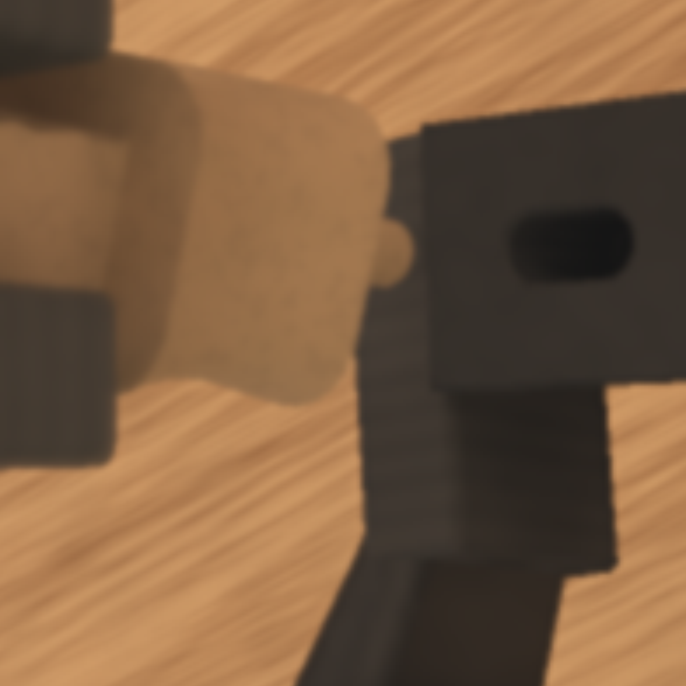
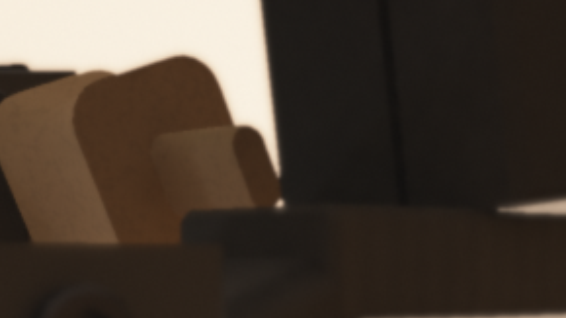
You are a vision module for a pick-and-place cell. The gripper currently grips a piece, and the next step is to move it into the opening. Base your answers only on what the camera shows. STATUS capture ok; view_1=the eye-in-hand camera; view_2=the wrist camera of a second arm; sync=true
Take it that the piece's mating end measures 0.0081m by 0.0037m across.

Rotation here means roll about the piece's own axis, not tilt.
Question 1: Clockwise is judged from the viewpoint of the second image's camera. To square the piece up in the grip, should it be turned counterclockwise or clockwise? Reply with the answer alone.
Clockwise
